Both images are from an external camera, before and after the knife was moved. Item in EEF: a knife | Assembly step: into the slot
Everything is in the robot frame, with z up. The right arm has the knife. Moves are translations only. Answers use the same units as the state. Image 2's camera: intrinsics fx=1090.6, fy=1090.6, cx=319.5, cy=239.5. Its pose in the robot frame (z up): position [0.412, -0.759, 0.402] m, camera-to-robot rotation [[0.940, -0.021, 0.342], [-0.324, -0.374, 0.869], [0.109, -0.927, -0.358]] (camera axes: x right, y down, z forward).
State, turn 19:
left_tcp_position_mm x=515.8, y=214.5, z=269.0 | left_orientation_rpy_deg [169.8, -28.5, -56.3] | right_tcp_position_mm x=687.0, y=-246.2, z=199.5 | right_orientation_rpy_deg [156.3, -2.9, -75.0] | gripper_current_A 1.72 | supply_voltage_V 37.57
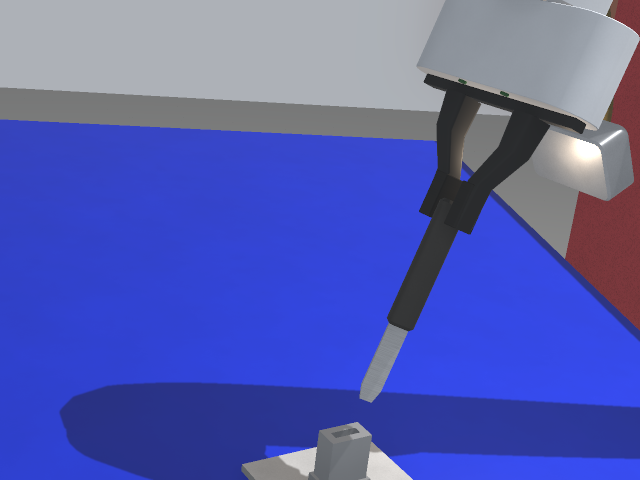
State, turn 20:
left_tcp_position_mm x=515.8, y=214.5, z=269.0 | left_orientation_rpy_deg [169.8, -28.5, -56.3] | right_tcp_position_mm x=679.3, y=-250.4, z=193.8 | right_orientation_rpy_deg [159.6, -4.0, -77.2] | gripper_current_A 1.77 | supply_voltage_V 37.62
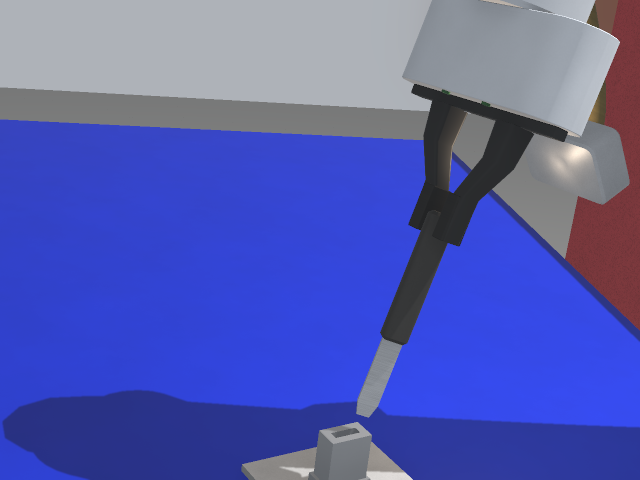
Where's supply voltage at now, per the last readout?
37.62 V

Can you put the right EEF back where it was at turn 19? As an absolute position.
x=687.0, y=-246.2, z=199.5

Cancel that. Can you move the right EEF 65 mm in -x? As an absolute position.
x=614.3, y=-250.4, z=193.8
